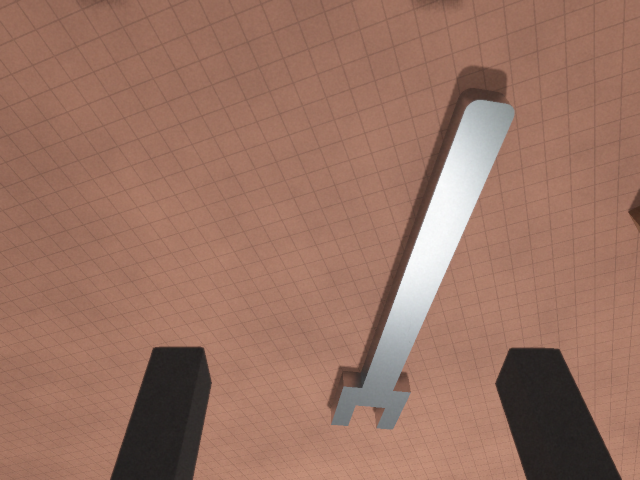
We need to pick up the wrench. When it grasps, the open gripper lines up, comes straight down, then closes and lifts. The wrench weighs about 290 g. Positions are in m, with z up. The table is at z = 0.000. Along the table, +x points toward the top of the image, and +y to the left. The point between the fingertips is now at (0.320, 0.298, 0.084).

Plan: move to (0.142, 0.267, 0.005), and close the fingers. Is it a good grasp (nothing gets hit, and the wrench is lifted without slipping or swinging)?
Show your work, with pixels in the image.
Open fingertips: (325, 432) and (444, 432)
Their height above the table: 0.005 m
Way in: clear.
Between the pads: nothing. They close 0.005 m to the side of it.
Answer: No

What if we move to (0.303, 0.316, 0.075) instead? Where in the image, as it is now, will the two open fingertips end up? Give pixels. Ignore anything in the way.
(161, 371) and (416, 372)
